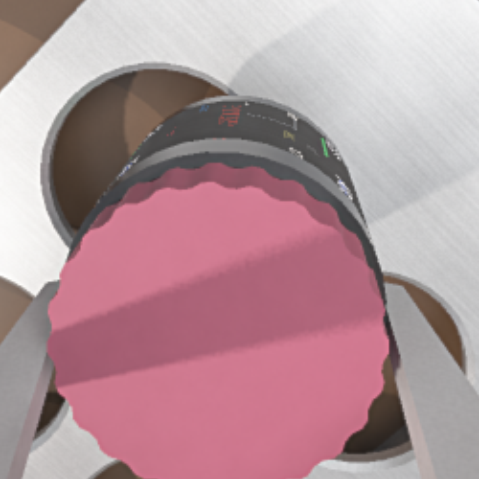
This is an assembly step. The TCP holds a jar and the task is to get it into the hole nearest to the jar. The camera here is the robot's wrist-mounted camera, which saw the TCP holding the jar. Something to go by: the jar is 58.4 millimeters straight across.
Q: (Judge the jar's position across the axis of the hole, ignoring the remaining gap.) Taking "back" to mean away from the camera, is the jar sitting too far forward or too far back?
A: too far forward
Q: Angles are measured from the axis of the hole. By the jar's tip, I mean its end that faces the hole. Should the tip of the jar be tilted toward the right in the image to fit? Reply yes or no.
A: no
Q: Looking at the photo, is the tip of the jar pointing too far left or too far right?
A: It's pointing too far right.
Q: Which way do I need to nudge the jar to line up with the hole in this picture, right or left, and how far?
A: Left, 22.6 mm
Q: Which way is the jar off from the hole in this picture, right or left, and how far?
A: Right, 22.6 mm
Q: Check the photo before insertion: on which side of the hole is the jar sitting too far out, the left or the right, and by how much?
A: The right, 22.6 mm
